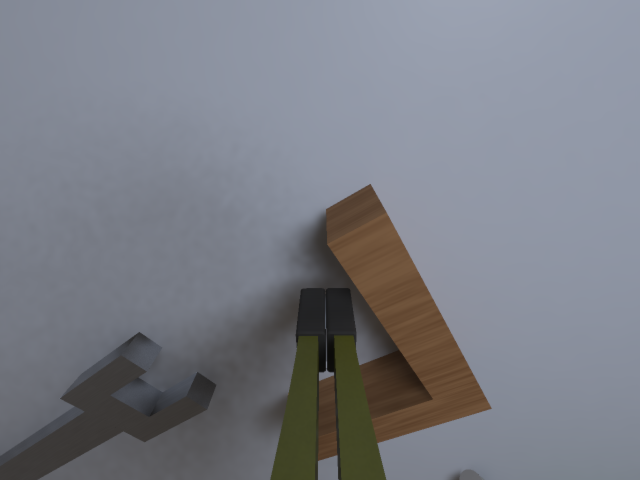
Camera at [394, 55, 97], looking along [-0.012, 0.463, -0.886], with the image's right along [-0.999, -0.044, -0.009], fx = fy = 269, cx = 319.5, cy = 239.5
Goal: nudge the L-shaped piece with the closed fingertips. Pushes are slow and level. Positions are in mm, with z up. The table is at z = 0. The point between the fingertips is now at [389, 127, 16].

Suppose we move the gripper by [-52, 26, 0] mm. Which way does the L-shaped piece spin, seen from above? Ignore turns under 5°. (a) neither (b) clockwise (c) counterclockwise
b

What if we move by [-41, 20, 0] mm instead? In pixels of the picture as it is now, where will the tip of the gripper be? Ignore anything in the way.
[419, 345]
